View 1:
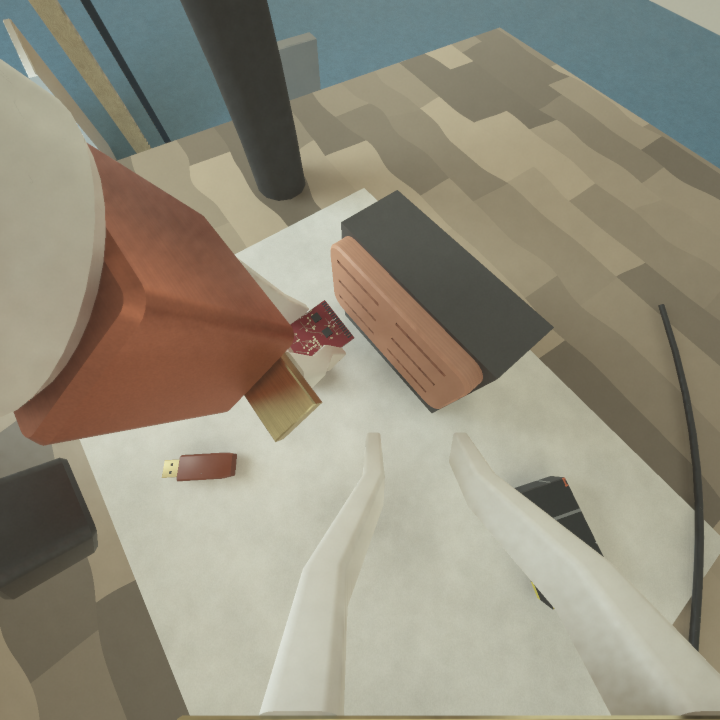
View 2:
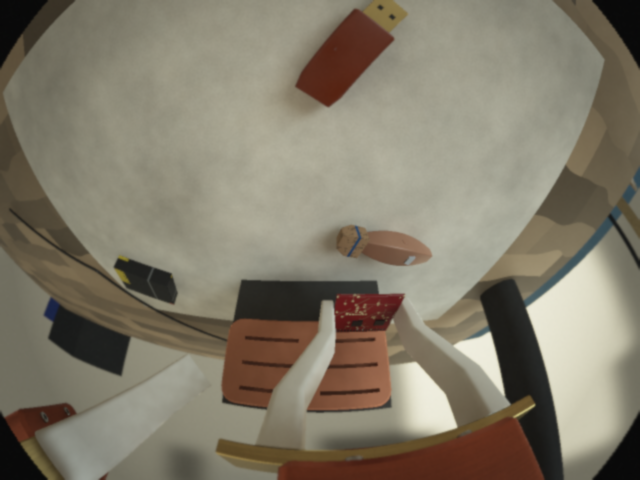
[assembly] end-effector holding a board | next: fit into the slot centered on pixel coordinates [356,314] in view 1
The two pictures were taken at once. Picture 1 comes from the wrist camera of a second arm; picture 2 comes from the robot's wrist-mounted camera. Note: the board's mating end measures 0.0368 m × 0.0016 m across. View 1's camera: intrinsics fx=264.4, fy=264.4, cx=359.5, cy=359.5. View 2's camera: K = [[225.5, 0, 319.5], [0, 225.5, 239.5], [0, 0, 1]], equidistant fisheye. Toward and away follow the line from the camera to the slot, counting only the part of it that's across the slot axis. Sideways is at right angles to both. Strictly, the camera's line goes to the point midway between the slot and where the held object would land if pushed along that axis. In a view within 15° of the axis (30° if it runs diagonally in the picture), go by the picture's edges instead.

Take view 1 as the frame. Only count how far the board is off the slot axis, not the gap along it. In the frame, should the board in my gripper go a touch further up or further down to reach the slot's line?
down

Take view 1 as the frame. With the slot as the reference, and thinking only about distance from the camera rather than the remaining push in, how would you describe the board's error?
Further from the camera than the target

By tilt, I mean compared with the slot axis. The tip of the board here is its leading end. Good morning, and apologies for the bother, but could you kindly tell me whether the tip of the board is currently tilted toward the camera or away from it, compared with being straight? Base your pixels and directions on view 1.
Toward

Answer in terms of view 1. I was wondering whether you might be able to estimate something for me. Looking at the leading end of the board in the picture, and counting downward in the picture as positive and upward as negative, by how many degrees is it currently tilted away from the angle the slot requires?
-2°

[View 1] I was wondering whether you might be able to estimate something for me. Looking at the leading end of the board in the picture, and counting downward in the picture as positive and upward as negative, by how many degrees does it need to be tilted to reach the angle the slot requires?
+2°

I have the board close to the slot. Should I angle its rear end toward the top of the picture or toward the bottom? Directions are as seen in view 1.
Top
